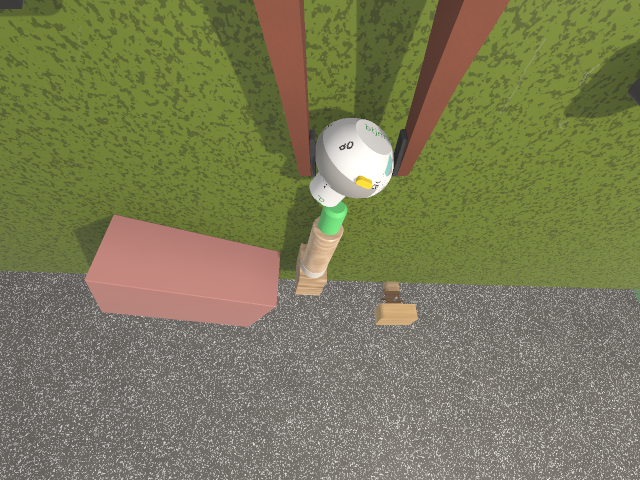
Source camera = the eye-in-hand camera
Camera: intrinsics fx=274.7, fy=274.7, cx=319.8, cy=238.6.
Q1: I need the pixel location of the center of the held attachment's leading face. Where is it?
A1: (324, 192)
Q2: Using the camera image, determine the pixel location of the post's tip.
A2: (336, 206)
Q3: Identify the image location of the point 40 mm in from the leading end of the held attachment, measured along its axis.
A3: (371, 139)
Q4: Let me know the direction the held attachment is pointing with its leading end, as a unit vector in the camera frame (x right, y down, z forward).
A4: [-0.49, 0.44, 0.75]
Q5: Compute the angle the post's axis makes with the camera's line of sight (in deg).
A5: 39 degrees
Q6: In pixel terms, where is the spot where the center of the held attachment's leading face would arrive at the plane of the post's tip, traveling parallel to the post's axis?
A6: (321, 204)
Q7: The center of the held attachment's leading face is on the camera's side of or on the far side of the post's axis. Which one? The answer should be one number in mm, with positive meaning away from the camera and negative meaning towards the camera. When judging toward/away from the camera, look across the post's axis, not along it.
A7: -3
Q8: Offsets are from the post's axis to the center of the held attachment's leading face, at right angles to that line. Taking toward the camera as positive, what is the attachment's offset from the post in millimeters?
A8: 3 mm
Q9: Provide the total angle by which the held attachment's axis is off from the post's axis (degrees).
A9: 19 degrees
